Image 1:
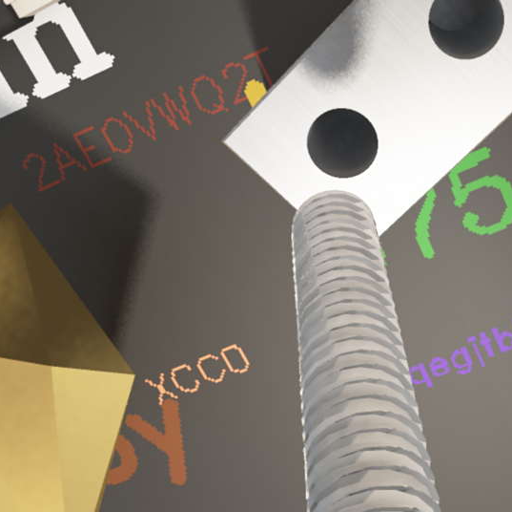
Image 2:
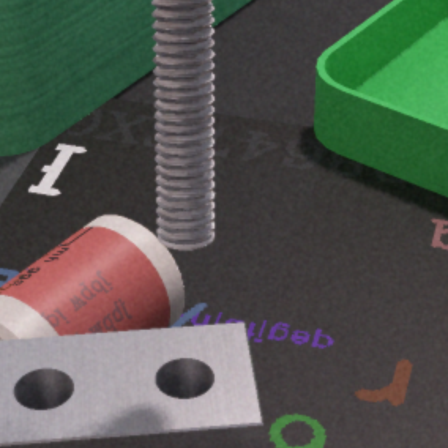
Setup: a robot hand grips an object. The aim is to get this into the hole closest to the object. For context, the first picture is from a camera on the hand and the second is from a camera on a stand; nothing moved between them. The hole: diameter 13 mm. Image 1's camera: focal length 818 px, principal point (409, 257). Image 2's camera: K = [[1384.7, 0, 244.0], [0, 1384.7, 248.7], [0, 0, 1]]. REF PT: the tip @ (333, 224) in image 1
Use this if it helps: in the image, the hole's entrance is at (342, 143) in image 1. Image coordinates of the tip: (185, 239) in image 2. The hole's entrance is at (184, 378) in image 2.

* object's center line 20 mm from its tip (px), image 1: (345, 307)
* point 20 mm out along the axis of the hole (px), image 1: (333, 173)
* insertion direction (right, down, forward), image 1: [0.00, -0.36, 0.93]
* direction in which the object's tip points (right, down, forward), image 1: [-0.15, -0.53, 0.83]
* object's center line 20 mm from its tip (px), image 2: (184, 146)
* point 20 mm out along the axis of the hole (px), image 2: (182, 307)
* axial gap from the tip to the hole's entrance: 0.036 m
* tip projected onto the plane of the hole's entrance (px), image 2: (189, 367)
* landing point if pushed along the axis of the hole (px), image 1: (350, 160)
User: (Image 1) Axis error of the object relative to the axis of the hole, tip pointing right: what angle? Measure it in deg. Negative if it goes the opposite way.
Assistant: -8
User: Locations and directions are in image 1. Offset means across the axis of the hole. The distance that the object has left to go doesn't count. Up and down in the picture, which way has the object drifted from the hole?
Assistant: Down
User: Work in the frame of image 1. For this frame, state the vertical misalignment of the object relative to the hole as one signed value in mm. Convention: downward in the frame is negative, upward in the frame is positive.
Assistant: -3 mm
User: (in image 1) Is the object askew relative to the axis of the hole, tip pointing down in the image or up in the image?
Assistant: up
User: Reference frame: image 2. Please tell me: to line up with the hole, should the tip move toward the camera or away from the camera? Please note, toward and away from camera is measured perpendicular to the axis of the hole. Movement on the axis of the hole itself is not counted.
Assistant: toward
